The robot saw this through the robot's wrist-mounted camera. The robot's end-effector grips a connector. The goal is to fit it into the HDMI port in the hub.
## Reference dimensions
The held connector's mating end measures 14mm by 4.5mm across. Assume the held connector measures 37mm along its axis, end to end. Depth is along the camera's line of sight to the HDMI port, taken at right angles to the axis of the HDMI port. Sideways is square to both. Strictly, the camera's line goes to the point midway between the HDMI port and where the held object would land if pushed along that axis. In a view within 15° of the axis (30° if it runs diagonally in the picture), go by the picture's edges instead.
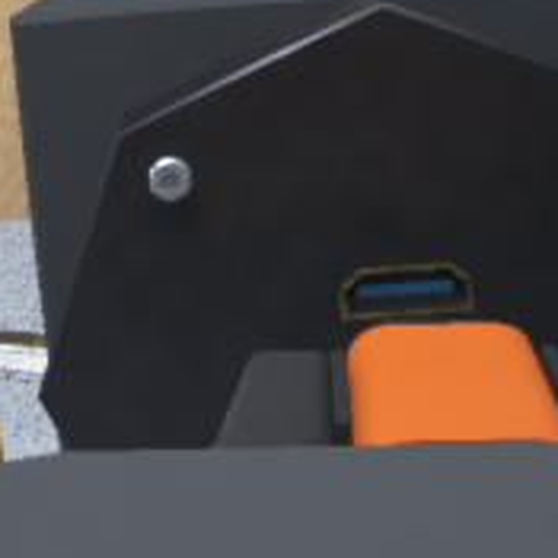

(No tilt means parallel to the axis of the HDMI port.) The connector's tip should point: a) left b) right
a
